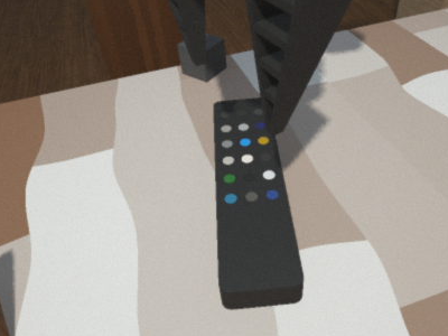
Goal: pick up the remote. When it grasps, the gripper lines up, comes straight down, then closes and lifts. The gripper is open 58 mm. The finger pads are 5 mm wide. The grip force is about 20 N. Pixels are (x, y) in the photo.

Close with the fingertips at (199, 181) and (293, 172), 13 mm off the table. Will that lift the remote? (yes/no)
yes
